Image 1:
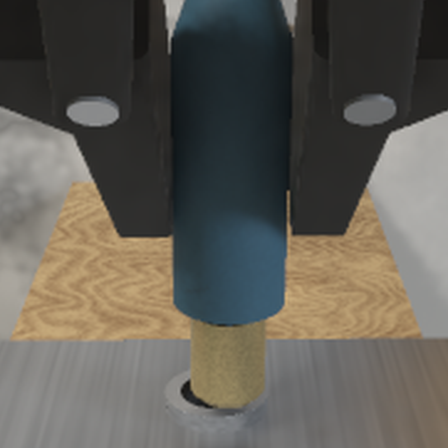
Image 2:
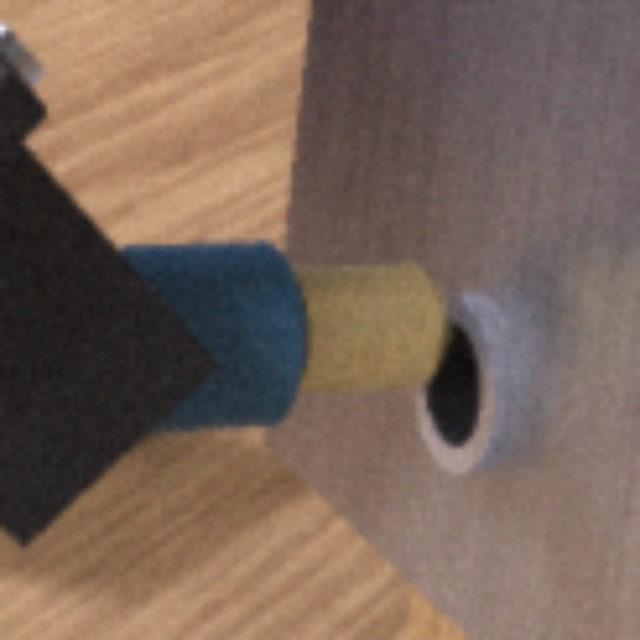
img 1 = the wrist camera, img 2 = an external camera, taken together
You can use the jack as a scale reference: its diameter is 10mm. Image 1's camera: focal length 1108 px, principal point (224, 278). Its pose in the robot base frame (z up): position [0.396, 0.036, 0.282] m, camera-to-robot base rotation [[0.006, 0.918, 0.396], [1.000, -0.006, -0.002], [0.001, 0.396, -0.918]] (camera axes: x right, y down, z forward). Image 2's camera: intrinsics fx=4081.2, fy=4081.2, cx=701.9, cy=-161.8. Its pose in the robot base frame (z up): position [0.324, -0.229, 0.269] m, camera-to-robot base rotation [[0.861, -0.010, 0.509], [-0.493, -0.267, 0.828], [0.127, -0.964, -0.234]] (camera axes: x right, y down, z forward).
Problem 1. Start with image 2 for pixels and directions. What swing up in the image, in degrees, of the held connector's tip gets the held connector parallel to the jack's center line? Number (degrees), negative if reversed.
1

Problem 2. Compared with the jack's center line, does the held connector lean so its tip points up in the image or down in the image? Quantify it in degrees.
down, 1 deg

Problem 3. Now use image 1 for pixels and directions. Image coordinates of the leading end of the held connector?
(227, 395)

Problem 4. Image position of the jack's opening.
(216, 390)

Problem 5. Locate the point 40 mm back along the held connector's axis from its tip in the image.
(231, 98)

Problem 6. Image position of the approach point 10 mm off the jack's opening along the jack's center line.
(216, 324)

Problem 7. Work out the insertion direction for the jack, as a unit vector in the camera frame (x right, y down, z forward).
[0.01, 0.92, 0.40]

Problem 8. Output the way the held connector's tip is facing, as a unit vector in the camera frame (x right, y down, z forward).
[-0.01, 0.91, 0.41]

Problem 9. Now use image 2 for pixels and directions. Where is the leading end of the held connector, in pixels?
(430, 324)

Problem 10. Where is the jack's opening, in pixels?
(452, 384)

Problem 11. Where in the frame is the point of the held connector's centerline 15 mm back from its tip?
(254, 333)

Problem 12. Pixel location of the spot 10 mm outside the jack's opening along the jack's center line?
(337, 394)

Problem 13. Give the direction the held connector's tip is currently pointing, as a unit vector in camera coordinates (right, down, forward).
[0.87, 0.01, 0.50]

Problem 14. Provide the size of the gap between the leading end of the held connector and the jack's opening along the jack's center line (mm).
1.8 mm

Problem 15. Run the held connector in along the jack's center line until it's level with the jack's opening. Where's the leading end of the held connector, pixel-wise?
(451, 323)

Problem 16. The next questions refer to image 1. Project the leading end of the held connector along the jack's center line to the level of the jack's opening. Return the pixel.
(227, 407)

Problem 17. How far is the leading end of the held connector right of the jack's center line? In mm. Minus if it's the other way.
1.4

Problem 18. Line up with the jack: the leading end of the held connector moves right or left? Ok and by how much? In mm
left, 1.4 mm
